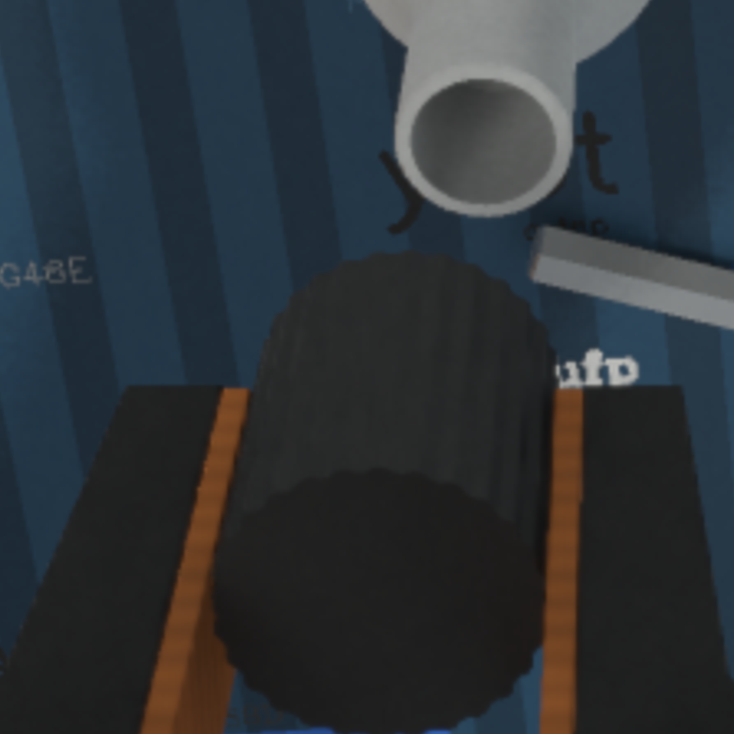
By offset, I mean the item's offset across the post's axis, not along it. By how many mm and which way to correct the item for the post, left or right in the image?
3.0 mm right
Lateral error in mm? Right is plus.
-3.0 mm
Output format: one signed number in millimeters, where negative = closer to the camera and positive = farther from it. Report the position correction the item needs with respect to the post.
-0.8
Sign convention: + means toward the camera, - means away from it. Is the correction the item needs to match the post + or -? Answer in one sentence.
The correction is +.
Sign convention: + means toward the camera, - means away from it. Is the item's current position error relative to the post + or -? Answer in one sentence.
The error is -.
